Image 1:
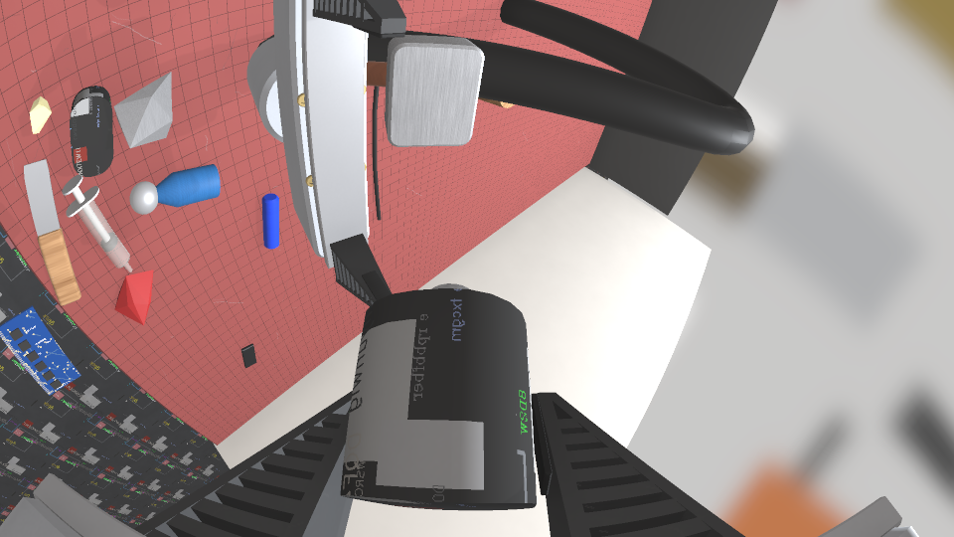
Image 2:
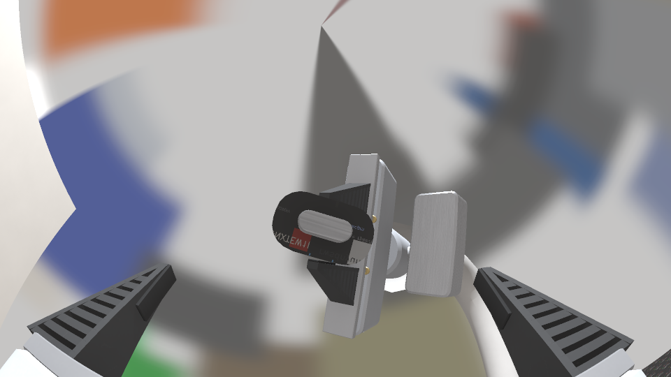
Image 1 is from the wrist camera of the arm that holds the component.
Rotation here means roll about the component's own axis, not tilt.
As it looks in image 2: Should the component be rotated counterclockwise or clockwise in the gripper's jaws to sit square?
Counterclockwise
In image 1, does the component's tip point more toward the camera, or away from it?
Away
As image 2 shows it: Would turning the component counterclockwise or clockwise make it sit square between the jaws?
Counterclockwise
